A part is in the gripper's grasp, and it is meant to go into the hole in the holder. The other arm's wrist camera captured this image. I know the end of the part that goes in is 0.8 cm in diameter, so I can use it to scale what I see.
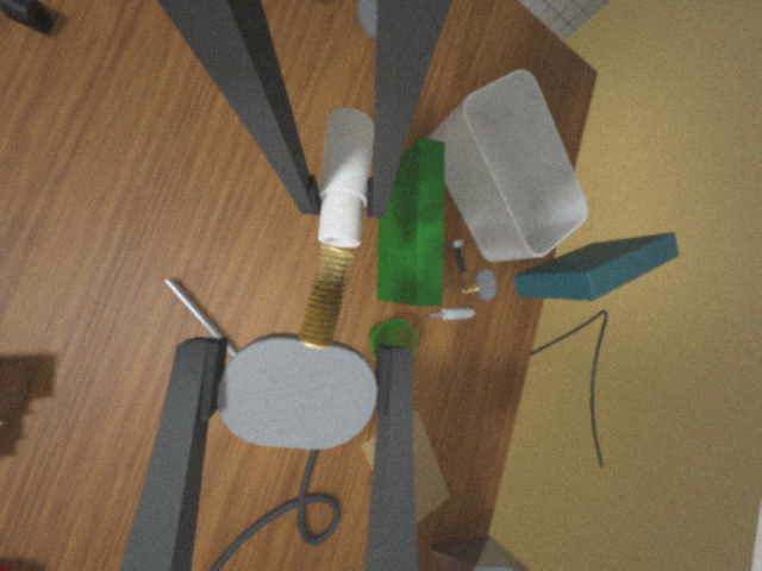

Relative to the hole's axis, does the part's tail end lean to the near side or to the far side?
far side
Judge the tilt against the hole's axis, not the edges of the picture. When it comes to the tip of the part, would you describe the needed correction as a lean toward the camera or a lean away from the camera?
Away
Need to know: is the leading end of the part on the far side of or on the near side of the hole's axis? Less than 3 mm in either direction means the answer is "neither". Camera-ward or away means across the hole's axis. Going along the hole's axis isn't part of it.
near side
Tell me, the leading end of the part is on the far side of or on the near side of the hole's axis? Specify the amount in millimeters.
near side, 38.0 mm
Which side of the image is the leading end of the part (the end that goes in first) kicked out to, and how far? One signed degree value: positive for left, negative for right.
-8°
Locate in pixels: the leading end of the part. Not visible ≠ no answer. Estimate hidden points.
(338,249)
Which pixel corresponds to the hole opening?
(339,242)
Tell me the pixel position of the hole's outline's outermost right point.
(351,244)
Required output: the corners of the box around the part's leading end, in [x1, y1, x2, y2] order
[320, 244, 355, 254]
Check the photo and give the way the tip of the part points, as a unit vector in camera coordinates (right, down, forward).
[0.24, -0.97, -0.01]
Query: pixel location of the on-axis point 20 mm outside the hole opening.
(334,297)
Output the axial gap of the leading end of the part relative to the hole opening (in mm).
10.9 mm
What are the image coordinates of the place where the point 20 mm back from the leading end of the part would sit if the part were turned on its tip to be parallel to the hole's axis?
(329,342)
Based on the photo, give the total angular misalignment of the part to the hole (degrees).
11°
